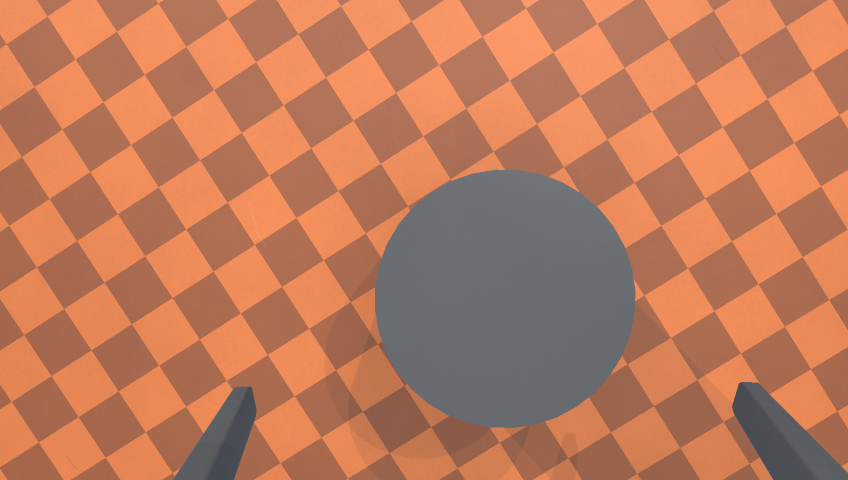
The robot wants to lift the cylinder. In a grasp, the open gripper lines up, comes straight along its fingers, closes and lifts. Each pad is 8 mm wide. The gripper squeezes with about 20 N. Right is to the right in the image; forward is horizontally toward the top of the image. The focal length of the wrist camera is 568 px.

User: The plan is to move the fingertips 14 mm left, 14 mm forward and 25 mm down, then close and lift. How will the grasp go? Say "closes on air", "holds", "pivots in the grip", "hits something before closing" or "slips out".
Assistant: holds

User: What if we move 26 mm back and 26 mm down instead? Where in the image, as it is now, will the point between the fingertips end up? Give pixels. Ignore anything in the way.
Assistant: [481, 472]

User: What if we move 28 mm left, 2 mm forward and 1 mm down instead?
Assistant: [345, 382]

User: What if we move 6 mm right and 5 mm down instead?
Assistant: [518, 388]

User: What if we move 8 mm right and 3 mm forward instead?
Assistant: [535, 380]

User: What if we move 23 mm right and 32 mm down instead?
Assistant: [573, 355]
